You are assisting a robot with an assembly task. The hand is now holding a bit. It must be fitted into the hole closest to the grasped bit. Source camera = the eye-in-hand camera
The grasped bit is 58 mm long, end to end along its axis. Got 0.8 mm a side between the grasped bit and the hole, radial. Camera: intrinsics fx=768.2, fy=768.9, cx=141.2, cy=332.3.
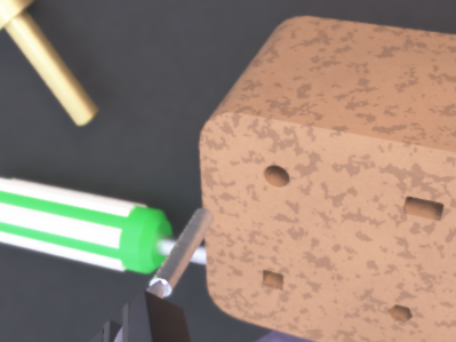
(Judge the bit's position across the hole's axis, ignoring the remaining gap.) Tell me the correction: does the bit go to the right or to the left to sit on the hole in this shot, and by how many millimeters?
To the right, 8 millimeters
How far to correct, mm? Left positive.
-8 mm
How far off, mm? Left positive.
8 mm
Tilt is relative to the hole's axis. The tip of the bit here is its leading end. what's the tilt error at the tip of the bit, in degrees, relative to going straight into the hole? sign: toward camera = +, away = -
-10°
